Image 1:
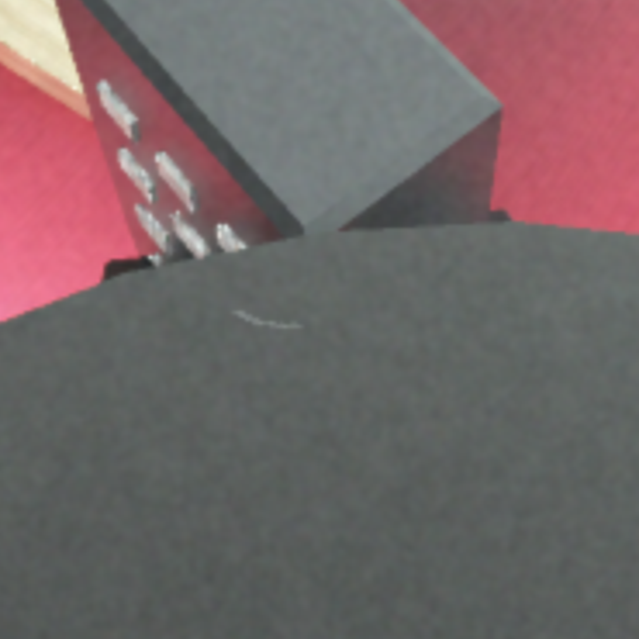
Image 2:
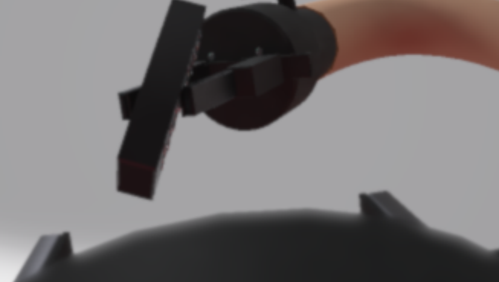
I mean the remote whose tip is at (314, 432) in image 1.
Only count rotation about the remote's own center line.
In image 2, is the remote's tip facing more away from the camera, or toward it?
toward
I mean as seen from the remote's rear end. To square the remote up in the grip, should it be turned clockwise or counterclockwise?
clockwise
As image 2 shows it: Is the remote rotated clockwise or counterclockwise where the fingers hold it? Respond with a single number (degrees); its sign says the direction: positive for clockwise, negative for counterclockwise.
31
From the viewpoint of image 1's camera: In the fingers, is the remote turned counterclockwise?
yes
